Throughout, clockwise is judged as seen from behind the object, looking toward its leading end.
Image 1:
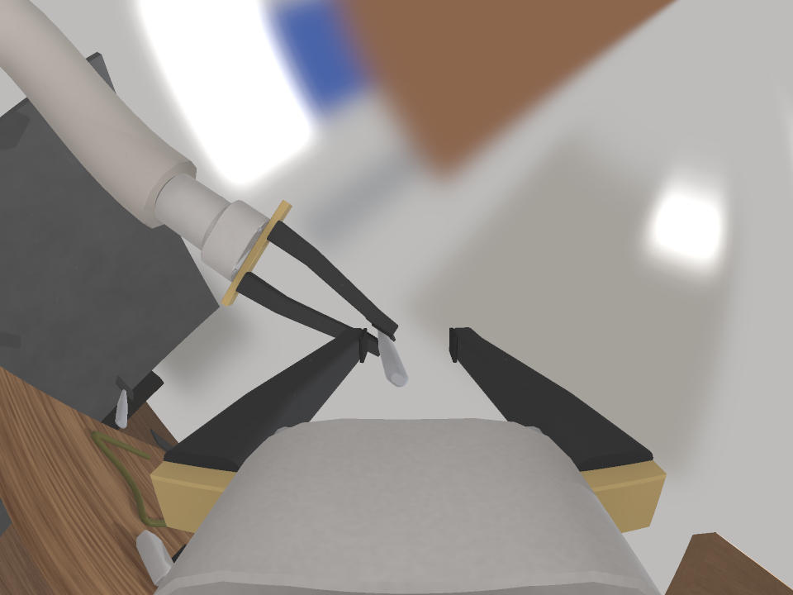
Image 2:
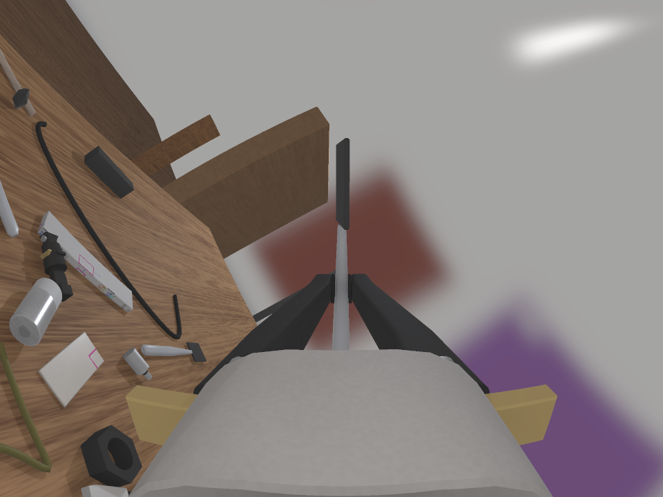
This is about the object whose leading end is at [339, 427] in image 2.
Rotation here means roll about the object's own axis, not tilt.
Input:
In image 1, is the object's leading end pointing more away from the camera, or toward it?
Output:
Toward
